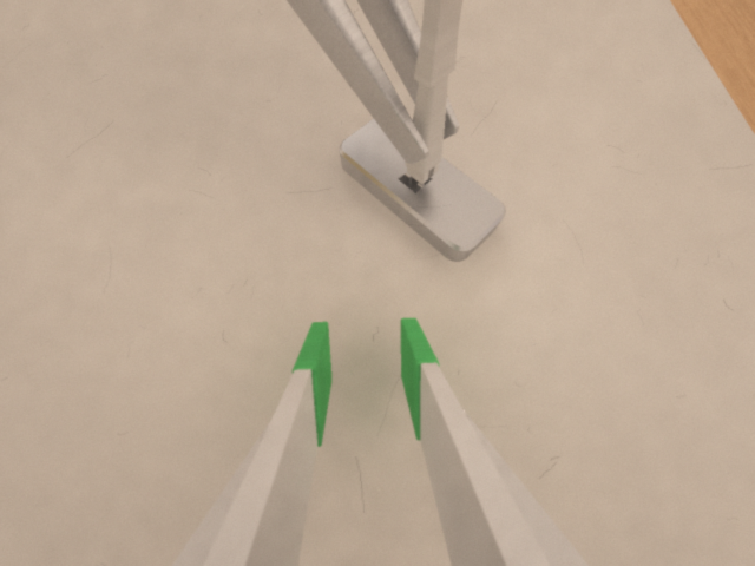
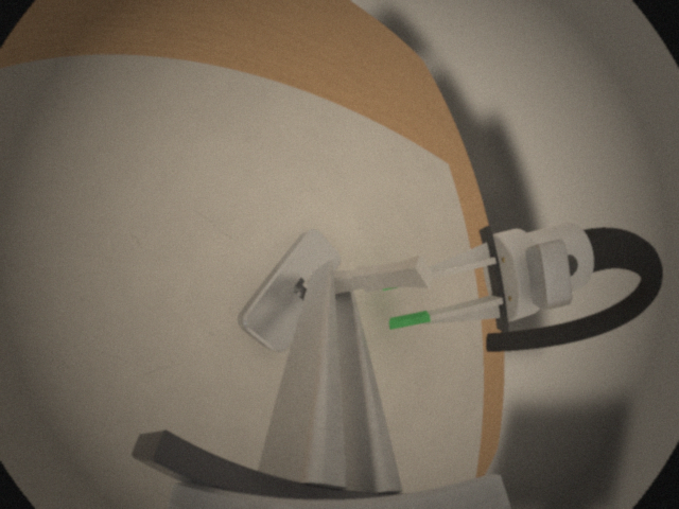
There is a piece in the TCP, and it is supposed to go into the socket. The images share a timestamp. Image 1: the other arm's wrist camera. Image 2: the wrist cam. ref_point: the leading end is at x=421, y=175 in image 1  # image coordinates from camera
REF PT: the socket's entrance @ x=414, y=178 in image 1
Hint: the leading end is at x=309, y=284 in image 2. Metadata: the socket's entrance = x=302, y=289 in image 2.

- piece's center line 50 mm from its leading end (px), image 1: x=434, y=72
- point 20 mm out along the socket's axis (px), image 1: x=419, y=149
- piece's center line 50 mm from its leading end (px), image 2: x=362, y=279
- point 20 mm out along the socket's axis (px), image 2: x=320, y=286
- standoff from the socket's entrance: 0.54 cm
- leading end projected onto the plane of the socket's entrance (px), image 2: x=305, y=285
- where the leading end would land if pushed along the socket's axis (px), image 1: x=420, y=182
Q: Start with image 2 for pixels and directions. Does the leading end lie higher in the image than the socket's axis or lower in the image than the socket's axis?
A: higher
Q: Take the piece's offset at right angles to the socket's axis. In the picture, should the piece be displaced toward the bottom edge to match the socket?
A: Yes
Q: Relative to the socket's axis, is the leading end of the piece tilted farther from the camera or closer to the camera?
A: farther
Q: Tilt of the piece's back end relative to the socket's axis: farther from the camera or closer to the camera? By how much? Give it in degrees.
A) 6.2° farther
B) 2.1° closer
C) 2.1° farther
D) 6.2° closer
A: B
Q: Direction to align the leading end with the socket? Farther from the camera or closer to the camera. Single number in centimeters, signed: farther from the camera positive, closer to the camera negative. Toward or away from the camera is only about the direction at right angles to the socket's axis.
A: -0.26
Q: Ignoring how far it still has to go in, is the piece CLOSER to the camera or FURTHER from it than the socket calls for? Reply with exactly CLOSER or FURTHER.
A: FURTHER
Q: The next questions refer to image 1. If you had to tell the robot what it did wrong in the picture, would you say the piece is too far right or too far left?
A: I'd say it's too far right.
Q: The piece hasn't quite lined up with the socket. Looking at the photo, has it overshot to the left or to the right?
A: It has overshot to the right.
